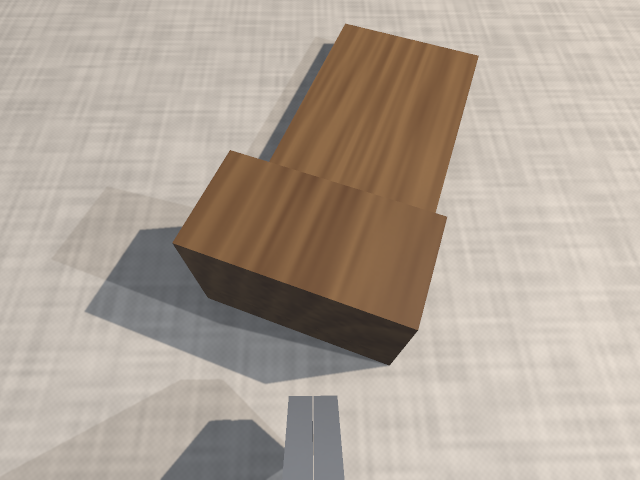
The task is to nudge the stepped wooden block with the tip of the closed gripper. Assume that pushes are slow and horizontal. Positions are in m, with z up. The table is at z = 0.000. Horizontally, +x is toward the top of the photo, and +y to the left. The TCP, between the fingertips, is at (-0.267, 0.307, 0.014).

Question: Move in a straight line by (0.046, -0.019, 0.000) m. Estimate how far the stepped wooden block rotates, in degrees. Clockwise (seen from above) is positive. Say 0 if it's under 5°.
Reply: -14

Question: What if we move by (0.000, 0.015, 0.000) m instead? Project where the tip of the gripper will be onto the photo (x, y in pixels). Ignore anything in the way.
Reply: (247, 429)
